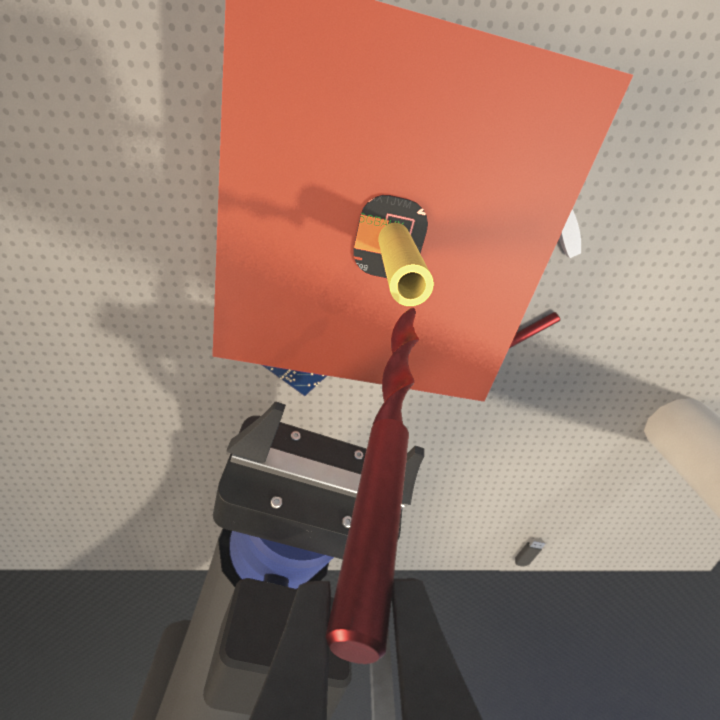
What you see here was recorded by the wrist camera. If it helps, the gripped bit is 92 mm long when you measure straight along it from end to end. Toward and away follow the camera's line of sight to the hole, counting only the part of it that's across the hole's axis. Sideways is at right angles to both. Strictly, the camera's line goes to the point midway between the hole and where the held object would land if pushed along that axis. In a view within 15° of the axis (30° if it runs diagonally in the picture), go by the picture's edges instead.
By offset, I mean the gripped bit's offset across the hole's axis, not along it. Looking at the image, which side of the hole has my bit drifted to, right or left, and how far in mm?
Left, 4 mm
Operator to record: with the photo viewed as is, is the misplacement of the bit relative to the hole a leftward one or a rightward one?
Leftward
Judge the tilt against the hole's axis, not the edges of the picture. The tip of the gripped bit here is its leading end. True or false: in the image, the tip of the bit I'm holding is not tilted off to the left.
True
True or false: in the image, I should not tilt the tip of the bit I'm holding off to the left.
False
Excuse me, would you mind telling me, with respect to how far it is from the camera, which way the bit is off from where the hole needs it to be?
Too far from the camera
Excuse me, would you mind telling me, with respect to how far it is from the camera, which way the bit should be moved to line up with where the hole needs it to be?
Nearer the camera
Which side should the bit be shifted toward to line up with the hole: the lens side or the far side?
the lens side
